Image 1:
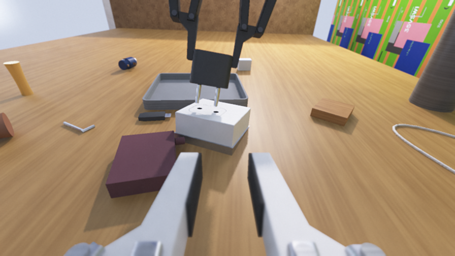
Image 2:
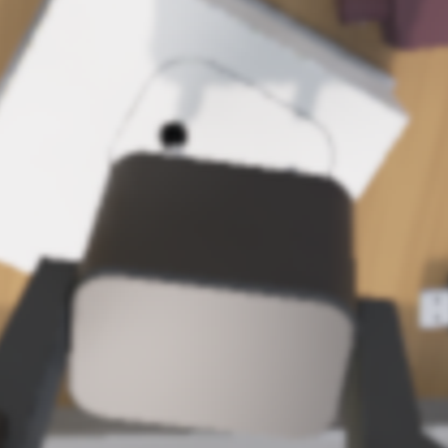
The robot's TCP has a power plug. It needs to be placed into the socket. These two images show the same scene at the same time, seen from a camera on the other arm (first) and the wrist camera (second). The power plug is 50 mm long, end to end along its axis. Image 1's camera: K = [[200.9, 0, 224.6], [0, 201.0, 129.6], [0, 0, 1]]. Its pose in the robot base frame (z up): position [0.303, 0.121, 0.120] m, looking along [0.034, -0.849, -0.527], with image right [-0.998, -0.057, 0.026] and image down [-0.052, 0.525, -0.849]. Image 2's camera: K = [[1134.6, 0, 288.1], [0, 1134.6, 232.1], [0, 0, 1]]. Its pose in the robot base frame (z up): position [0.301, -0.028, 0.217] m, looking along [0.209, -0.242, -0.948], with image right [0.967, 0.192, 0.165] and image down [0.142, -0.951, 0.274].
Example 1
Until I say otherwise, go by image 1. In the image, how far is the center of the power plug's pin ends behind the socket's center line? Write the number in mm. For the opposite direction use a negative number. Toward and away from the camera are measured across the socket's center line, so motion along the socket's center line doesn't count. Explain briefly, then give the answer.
Image 1: leading end at (206, 104), socket at (207, 110)
Image 2: leading end at (234, 165), socket at (221, 161)
Let g be the gap along the axis, d the offset away from image 1's camera, and s the offset to the right in image 1
s ≈ -1.7 mm
In image 1 it looks 5.2 mm out along the axis: 0.94 g + 0.33 d = 5.2
In image 2 it looks 0.9 mm out along the axis: 0.33 g + 0.93 d - 0.19 s = 0.9
Solving: g = 6.1 mm, d = -1.5 mm
So: -1.5
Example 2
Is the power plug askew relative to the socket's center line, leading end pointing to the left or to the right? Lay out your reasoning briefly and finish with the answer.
Leading end at (206, 104)
30 mm back along its center line: (210, 74)
If it were straight, that would be at (207, 74)
The difference has a component of 3.2 px to the right
At about 1.04 px/mm, that's 3.2 / 1.04 = 3.1 mm
Its tail end leans asin(3.1 / 30) = 6° that way, so its leading end points to the left
So: left
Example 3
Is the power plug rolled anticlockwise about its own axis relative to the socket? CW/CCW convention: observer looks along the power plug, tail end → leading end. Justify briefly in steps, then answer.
Across its leading end, its midline runs from (194, 103) to (217, 106)
Matched to the socket, that would run from (196, 102) to (216, 106)
So it's rolled about 24° anticlockwise
So: yes
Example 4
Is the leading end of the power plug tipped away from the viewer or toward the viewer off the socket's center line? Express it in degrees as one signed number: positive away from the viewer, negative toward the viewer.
-13
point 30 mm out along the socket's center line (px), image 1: (208, 80)
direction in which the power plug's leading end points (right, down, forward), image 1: [-0.16, 0.97, 0.20]
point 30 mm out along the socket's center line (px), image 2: (230, 227)
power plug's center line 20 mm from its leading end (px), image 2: (225, 233)
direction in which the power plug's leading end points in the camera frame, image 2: [0.03, -0.57, 0.82]
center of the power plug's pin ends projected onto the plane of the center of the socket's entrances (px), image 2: (232, 153)
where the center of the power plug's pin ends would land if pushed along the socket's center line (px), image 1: (206, 110)
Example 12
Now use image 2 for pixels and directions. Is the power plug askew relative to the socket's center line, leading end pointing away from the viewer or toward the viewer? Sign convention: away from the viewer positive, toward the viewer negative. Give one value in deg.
-11
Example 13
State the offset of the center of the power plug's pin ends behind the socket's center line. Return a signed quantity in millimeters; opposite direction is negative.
-1.2
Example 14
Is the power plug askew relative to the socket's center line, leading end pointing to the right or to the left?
right
